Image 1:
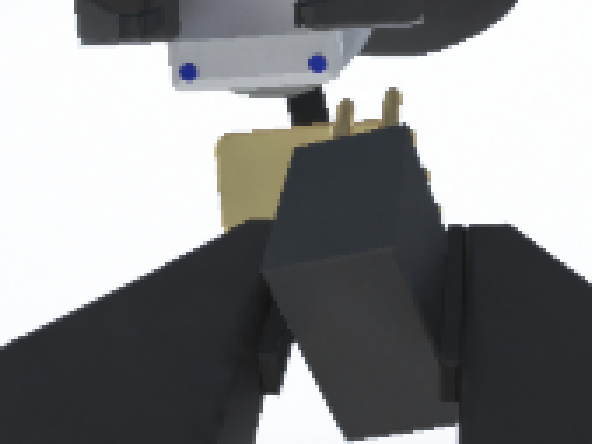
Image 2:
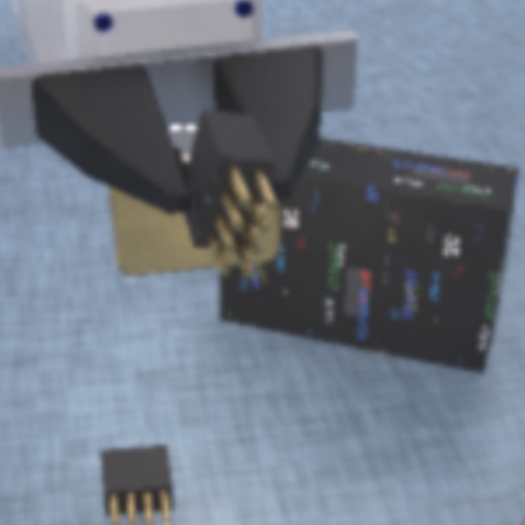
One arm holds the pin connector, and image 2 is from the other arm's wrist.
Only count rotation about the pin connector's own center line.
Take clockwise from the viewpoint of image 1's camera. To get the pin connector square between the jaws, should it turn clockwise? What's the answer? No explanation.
yes
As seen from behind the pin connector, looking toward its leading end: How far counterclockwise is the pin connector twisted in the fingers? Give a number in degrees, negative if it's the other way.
15.1
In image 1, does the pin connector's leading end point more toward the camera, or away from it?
away
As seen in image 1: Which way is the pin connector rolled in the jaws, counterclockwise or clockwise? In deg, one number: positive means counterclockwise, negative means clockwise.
15.1
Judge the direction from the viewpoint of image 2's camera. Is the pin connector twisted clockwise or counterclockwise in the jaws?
clockwise
